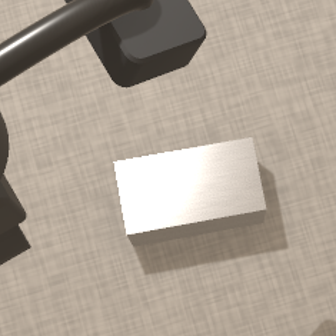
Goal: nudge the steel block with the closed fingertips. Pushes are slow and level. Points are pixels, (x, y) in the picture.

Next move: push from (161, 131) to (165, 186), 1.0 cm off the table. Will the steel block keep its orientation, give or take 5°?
No.
